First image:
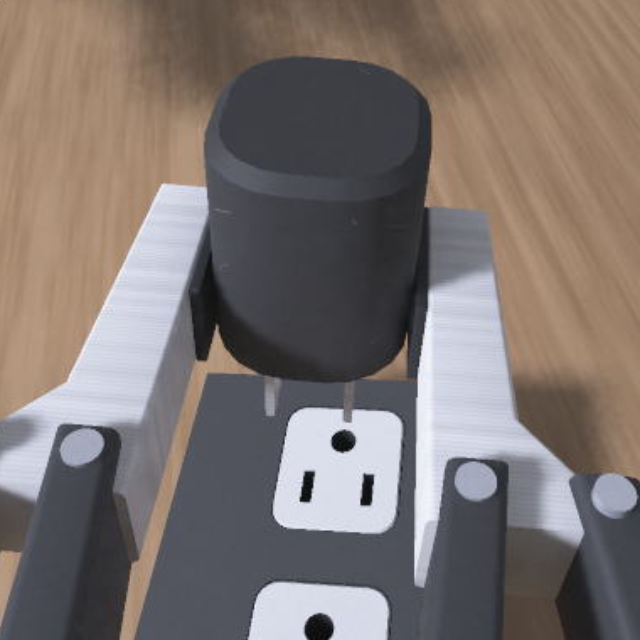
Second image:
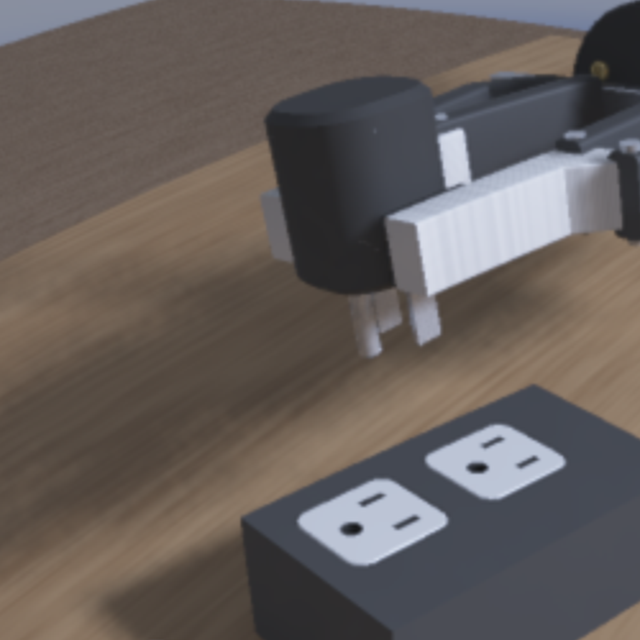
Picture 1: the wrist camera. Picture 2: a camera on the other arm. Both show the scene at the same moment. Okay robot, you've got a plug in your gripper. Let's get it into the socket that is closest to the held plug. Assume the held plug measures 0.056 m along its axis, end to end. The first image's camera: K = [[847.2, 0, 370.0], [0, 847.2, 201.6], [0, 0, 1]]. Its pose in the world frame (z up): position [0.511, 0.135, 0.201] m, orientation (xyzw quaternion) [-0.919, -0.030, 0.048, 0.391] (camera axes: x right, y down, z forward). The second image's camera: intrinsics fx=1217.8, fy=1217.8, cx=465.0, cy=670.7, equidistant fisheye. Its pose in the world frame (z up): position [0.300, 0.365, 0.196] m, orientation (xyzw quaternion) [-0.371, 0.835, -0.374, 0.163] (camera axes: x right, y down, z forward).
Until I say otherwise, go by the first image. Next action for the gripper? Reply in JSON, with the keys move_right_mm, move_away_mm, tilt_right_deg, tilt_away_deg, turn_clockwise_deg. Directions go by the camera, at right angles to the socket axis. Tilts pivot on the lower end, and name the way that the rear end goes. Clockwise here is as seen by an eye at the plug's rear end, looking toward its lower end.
{"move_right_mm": 2.0, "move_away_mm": 7.3, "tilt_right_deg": -8, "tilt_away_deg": -2, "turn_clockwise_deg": 2}
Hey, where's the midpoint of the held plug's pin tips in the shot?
(314, 380)
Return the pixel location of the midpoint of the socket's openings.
(340, 465)
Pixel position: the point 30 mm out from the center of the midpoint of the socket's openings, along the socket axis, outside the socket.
(326, 385)
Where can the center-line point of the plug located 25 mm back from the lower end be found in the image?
(317, 278)
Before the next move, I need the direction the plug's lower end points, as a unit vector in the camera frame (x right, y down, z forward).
[-0.06, 0.77, 0.64]
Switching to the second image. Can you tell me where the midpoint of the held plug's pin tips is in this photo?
(390, 343)
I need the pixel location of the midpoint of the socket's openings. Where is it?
(371, 519)
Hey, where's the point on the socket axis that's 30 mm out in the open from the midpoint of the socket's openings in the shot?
(366, 406)
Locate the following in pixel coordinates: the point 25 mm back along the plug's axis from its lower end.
(371, 235)
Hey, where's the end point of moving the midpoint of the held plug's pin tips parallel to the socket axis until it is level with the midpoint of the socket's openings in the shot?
(396, 506)
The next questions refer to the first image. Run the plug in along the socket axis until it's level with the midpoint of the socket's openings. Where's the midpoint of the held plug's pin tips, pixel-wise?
(336, 498)
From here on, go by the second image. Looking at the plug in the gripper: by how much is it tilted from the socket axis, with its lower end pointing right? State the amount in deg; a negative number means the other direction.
+7.8
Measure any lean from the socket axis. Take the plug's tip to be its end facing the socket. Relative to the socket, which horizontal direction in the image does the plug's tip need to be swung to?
Left
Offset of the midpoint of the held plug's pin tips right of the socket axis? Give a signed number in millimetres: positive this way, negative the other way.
+5.8
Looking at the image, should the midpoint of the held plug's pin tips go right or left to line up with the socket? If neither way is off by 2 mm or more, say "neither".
left
